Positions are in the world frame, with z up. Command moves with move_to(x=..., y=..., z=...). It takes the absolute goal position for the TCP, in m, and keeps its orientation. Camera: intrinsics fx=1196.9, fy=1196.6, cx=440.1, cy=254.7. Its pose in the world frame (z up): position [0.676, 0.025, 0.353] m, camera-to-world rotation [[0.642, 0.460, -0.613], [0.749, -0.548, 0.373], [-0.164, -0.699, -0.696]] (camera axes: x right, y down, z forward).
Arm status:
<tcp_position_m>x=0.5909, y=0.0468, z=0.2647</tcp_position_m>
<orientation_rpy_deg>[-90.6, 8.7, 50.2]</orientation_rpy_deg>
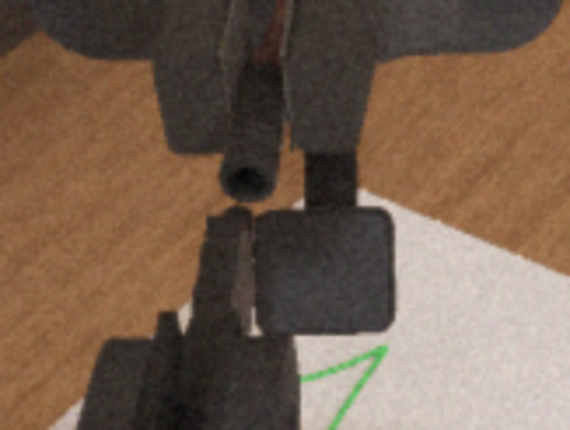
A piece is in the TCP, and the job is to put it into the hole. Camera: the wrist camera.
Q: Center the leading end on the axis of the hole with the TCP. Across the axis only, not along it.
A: move_to(x=0.5904, y=0.0458, z=0.2616)
